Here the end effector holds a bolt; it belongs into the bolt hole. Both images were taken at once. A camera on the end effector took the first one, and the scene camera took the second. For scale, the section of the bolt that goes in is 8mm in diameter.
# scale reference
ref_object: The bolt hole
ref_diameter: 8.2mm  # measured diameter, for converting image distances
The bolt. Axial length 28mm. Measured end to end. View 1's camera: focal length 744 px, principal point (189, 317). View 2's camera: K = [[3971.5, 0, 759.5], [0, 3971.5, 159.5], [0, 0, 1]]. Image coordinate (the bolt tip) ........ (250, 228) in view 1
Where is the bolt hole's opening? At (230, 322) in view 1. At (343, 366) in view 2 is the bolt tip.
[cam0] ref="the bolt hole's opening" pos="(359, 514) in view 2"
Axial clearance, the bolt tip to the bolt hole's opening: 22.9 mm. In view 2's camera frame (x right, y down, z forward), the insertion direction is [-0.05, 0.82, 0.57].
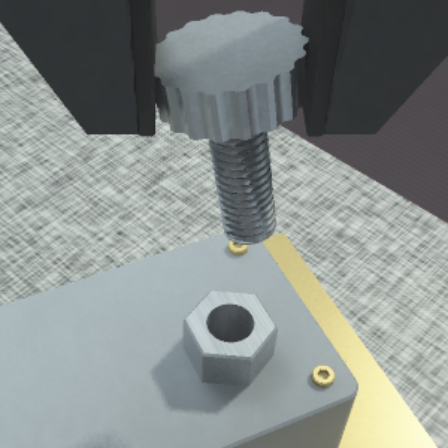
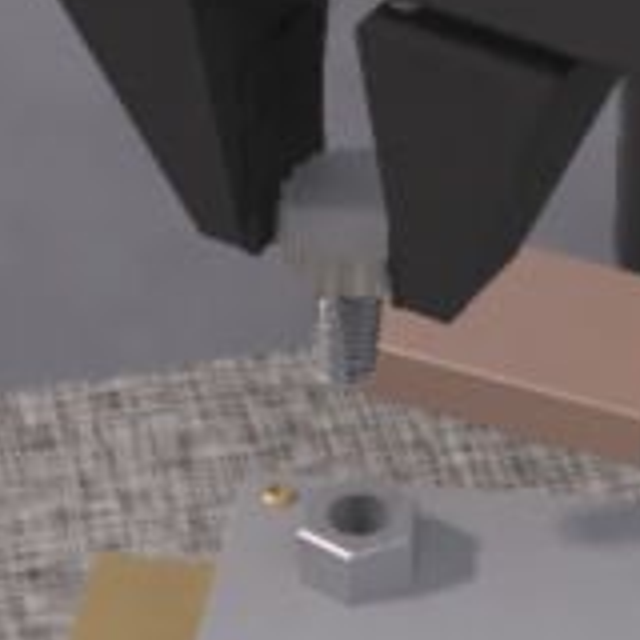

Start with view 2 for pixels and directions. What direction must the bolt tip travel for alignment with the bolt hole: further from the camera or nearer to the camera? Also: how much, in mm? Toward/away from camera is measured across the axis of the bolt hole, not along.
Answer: 1 mm nearer
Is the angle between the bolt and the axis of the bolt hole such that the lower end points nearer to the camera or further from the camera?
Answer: Further
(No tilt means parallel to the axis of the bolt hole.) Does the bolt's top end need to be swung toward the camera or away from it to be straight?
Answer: The top end needs to be swung away from the camera.
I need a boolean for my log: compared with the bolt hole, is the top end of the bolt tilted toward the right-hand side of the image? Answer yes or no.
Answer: yes
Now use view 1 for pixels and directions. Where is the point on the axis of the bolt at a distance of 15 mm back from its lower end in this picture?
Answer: (238, 142)
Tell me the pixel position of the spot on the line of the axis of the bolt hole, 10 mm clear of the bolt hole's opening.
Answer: (233, 285)
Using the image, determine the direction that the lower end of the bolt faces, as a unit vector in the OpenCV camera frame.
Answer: [0.16, 0.66, 0.73]
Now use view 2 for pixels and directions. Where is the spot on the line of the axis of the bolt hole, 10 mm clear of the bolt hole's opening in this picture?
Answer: (358, 452)
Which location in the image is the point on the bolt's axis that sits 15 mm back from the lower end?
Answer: (352, 280)
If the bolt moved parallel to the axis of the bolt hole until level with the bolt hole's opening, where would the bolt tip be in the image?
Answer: (345, 510)
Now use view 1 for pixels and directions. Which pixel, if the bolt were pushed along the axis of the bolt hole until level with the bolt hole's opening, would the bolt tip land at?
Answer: (241, 321)
